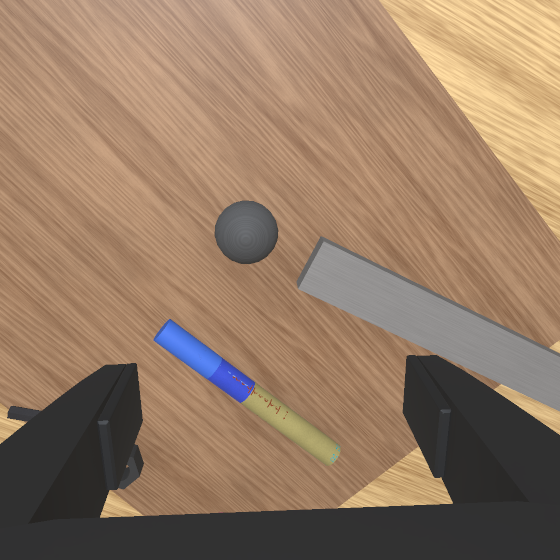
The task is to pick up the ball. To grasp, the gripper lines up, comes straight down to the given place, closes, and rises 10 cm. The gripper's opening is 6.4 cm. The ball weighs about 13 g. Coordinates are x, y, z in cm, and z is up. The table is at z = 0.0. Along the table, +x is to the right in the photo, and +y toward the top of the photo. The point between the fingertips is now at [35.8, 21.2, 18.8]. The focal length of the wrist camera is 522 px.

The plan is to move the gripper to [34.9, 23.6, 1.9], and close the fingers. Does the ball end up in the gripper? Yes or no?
No

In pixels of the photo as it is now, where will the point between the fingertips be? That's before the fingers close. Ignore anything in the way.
[246, 190]

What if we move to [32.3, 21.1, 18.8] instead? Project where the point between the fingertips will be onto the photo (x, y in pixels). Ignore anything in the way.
[129, 395]

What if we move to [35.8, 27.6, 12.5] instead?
[266, 111]

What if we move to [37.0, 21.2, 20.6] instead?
[331, 430]

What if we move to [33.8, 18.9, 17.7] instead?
[200, 444]
